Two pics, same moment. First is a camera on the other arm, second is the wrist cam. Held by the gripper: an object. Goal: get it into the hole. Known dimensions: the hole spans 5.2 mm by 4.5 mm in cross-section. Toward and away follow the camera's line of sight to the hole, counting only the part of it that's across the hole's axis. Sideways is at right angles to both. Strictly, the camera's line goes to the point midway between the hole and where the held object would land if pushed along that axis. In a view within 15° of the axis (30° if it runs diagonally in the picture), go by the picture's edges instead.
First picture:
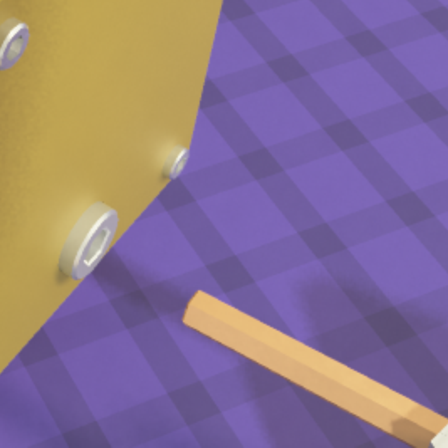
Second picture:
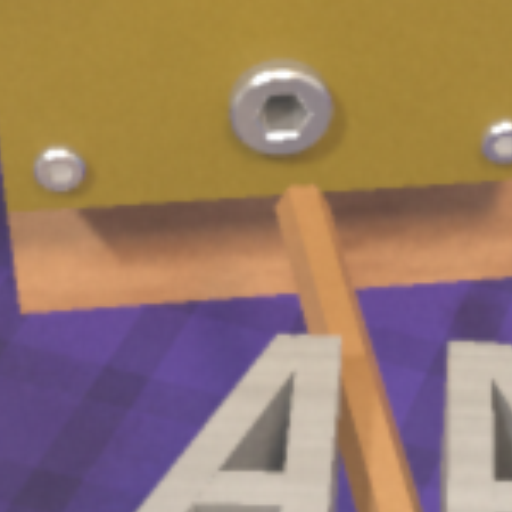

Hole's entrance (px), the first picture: (97, 246)
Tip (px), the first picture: (190, 307)
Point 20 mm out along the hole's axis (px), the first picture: (241, 337)
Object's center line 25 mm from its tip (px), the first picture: (395, 415)
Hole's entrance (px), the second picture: (282, 116)
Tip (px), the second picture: (301, 203)
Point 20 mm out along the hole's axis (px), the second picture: (307, 243)
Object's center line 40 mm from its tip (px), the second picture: (381, 482)
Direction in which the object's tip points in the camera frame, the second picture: [-0.24, -0.60, 0.76]
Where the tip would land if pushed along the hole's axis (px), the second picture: (284, 121)
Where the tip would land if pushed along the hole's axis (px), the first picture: (97, 248)
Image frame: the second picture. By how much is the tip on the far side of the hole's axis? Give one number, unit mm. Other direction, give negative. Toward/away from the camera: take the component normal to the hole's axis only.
0.7
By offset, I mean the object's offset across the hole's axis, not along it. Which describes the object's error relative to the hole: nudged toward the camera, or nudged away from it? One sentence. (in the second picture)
It's nudged away from the camera.
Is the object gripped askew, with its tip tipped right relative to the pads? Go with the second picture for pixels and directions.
No
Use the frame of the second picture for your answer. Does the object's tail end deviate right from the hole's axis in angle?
Yes
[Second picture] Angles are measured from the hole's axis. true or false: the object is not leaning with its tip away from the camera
false
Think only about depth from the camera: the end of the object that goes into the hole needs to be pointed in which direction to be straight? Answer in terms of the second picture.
Toward the camera
